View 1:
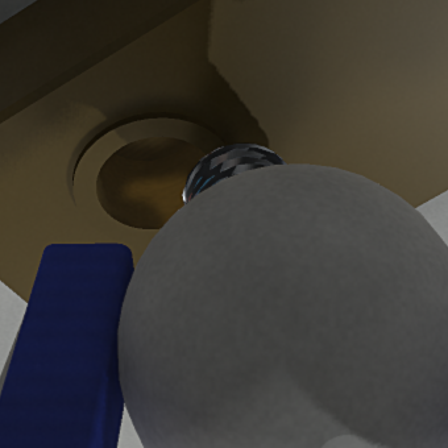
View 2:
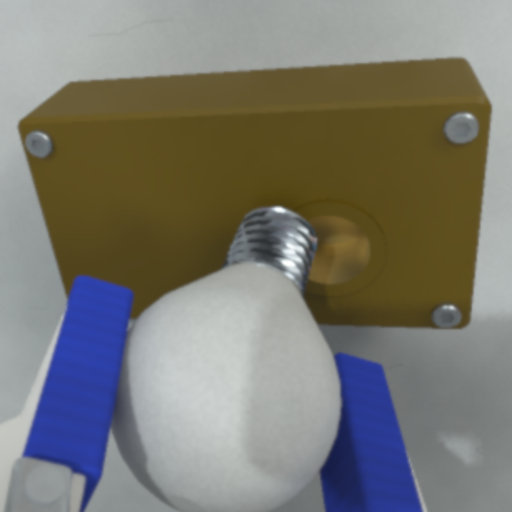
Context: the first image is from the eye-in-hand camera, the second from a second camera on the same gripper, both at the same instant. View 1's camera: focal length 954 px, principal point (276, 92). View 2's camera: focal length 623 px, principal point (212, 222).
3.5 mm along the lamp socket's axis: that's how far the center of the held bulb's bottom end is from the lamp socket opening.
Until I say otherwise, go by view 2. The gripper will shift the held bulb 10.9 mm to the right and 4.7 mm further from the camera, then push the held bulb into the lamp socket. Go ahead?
No. Tilt the held bulb's rear end 6° to the right and 14° nearer to the camera, pivoting on its leading end. Then make that move, and guide it straight in.
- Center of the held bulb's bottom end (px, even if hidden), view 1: (239, 193)
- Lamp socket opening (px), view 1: (156, 184)
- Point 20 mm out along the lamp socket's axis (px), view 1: (169, 281)
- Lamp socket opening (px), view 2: (328, 251)
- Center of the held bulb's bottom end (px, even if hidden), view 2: (278, 233)
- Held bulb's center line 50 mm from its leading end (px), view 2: (203, 452)
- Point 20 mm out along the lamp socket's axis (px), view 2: (324, 307)
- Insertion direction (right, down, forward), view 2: [0.20, -0.50, 0.84]
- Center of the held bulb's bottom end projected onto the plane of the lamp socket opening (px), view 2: (280, 225)
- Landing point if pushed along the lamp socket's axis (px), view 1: (235, 178)
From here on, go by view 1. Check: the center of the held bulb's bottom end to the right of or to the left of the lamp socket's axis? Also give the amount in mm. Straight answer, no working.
Right, 11.7 mm
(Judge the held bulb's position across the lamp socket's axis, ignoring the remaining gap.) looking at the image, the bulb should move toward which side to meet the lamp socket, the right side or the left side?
the left side
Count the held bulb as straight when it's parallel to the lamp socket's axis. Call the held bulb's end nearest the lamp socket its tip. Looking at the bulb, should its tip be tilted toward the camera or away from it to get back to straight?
toward
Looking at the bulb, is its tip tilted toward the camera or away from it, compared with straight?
away
